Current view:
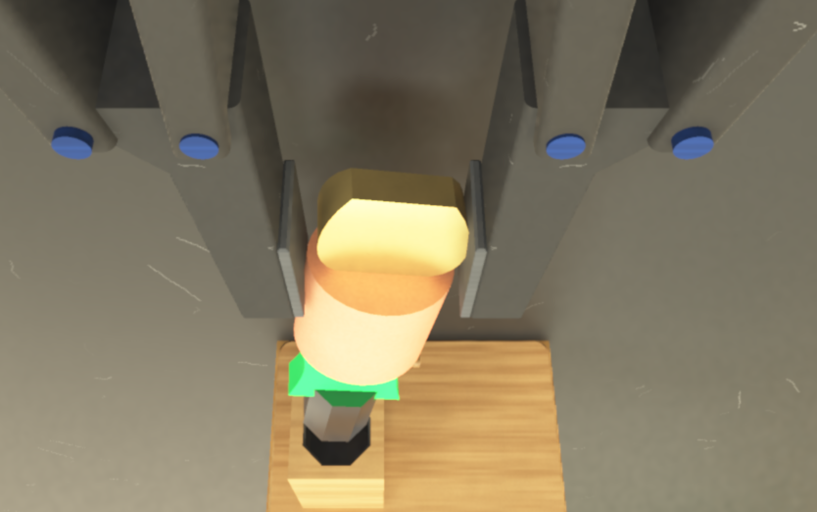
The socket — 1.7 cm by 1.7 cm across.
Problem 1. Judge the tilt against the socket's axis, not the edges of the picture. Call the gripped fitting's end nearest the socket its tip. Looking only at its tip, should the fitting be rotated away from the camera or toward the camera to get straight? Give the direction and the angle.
Away from the camera, 7°
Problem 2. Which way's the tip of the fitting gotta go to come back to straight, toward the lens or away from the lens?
Away
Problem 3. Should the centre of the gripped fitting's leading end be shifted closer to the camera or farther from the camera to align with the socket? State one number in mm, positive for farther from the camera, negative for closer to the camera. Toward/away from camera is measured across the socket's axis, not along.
-1.8
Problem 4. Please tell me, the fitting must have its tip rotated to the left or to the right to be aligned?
To the right.
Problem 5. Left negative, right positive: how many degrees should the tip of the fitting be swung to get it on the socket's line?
12°
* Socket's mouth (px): (336, 431)
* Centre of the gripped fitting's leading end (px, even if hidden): (334, 412)
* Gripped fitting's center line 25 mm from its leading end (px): (348, 366)
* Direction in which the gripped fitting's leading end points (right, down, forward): [-0.18, 0.57, 0.80]
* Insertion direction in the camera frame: [0.00, 0.45, 0.90]
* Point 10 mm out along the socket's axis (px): (334, 421)
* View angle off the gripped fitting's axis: 26°
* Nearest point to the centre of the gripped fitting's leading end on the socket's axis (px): (334, 420)
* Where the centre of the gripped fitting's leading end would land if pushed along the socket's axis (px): (336, 424)
